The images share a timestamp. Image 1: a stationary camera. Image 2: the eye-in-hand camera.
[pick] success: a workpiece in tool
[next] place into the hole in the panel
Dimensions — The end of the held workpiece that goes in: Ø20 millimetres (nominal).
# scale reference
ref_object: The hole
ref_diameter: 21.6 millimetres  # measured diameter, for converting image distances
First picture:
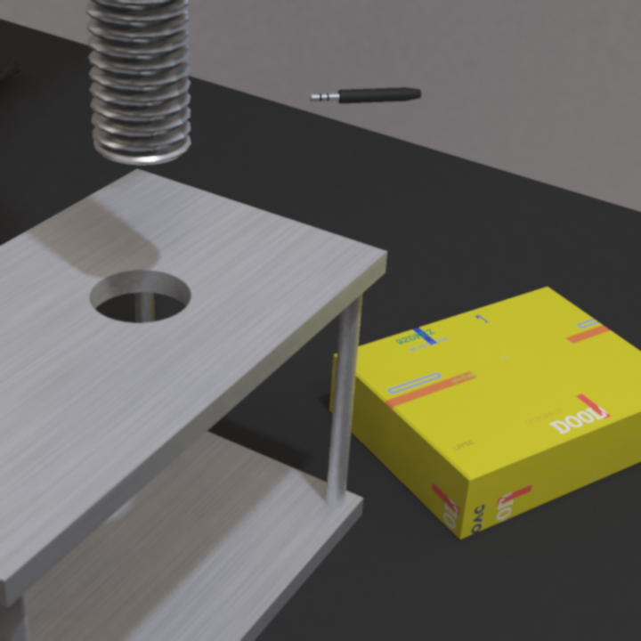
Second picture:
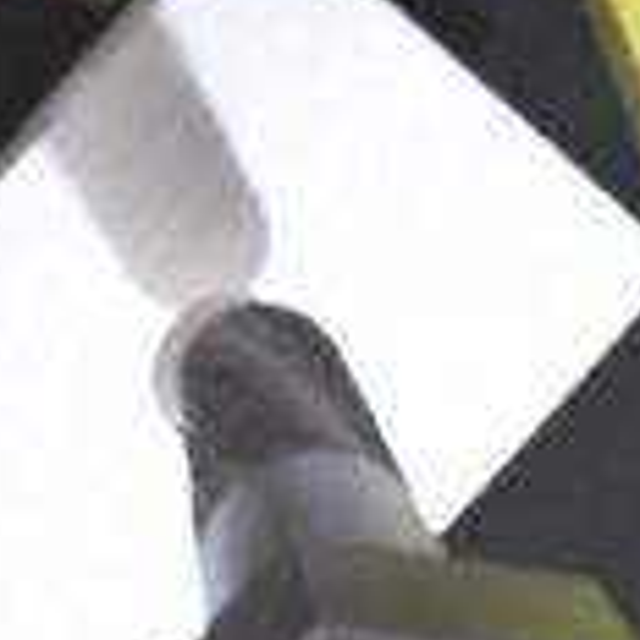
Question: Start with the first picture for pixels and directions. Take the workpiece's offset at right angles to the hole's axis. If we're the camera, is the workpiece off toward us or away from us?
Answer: away from us

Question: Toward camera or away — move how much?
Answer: 6.5 mm toward the camera.

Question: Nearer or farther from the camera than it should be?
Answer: farther

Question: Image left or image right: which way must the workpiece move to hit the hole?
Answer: Image left
